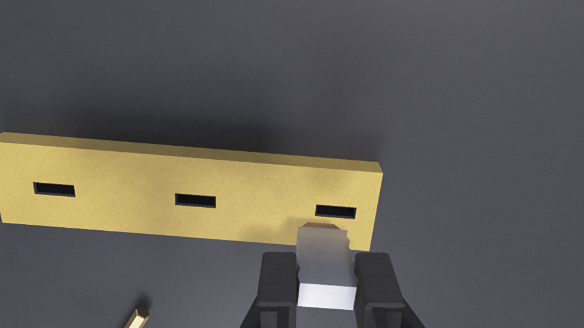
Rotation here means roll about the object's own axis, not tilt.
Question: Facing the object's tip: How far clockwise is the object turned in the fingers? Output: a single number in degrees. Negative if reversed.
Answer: -5
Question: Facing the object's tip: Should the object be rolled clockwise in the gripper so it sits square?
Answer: yes
